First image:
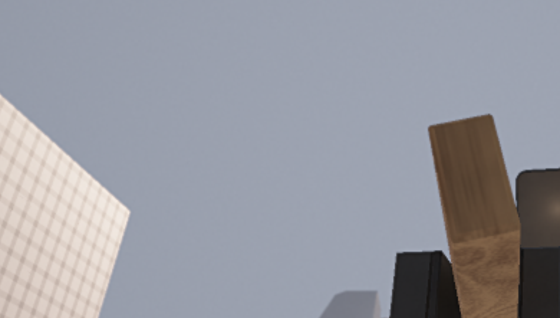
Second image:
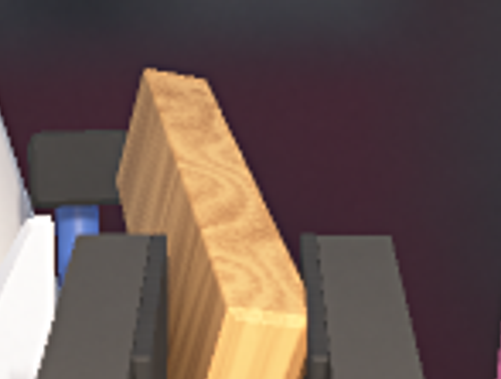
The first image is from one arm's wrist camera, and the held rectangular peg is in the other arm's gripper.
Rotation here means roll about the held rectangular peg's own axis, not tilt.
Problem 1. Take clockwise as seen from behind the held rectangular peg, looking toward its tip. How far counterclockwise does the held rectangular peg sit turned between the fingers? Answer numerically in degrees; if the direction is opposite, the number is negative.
-15
